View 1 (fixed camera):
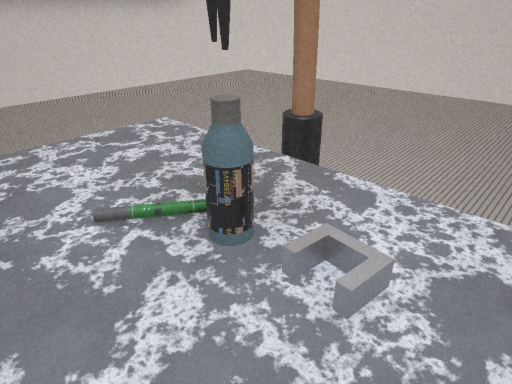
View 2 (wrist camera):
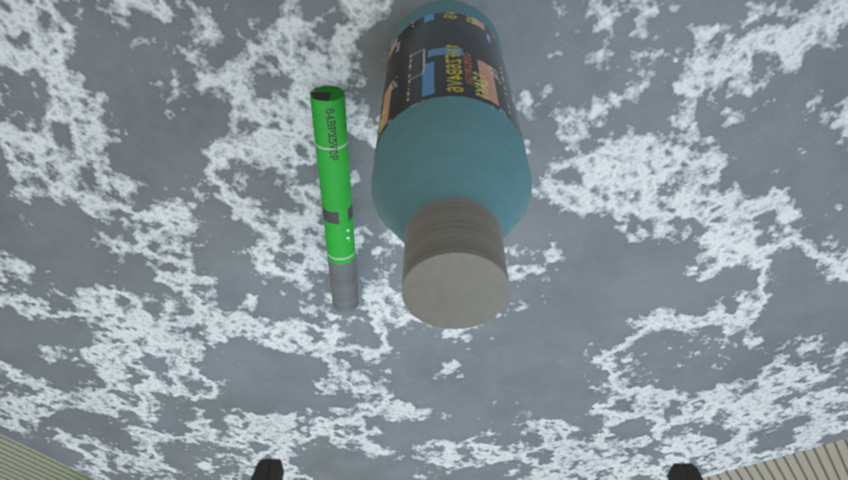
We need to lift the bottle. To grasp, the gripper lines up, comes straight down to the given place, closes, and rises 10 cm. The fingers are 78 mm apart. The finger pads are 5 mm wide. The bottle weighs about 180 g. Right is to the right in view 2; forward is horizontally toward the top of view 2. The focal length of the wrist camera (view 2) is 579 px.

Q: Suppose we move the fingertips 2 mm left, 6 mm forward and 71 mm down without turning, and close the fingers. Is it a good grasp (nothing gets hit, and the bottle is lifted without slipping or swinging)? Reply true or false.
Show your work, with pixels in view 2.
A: Open fingertips: (323, 222) and (592, 225)
Their height above the table: 124 mm
Way in: clear.
The fingers overlap it by 26 mm from their tips.
Width at the pads: 28 mm
Once gripped, the pads press on it about 15° from head-on.
Weight: about 180 g
Center of mass: (448, 127), 2 mm horizontally from the middle of where it's gripped
The pads can hold that.
Answer: true

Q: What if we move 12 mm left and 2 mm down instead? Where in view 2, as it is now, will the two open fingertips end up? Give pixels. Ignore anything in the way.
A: (226, 453) and (605, 457)

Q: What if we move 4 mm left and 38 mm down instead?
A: (297, 321) and (605, 324)
